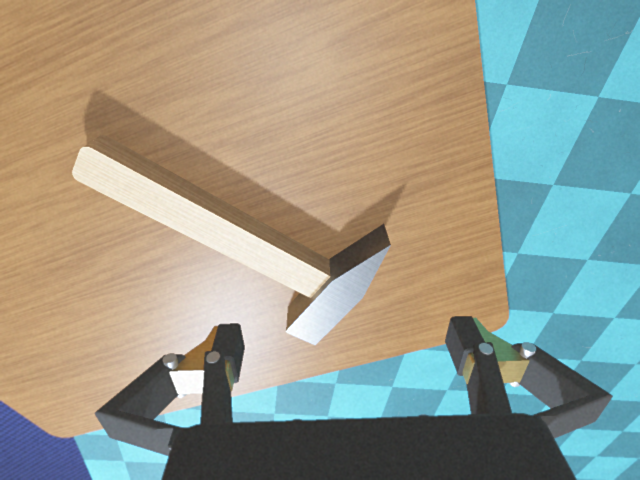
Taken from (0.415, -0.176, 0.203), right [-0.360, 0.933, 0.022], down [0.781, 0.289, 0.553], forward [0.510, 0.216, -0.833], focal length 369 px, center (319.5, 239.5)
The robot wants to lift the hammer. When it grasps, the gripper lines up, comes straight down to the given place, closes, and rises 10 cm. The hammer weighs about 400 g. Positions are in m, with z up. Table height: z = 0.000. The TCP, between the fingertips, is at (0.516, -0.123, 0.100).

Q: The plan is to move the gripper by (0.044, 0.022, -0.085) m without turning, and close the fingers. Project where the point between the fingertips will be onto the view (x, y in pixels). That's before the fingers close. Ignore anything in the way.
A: (339, 285)

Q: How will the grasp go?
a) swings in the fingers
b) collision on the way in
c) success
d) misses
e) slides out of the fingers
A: c

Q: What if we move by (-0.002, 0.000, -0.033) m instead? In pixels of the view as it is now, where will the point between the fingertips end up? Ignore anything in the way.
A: (341, 276)

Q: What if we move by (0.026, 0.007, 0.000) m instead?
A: (335, 374)
